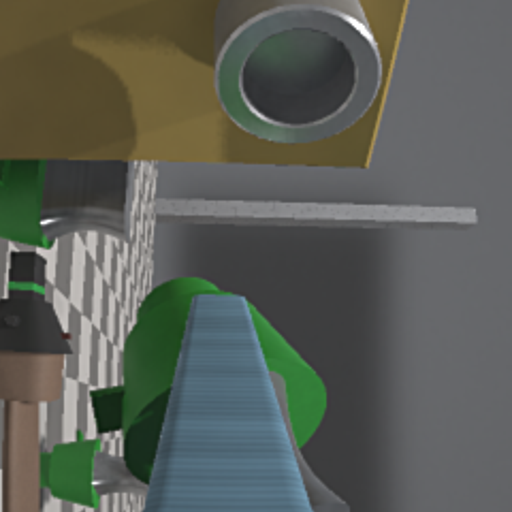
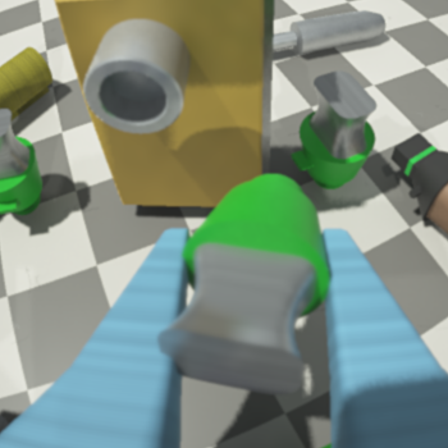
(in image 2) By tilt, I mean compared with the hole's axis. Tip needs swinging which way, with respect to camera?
Toward the camera.
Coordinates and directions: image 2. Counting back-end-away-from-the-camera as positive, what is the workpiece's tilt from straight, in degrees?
-15 degrees
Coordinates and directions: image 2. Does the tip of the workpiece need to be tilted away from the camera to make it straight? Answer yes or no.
no
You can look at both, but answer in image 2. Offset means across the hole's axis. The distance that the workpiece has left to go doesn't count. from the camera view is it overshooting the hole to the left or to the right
to the right
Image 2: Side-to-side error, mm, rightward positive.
26.2 mm
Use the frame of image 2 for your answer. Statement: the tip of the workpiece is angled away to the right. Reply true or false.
true
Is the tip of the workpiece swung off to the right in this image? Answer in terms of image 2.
Yes.
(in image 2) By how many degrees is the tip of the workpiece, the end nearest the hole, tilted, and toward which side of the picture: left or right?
14° to the right
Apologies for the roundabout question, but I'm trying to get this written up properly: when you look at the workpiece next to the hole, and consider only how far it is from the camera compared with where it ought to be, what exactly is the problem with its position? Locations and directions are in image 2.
It's too far from the camera
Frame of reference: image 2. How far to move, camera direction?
8.0 mm toward the camera.
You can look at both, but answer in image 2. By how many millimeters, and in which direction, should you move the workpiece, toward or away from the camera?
8.0 mm toward the camera
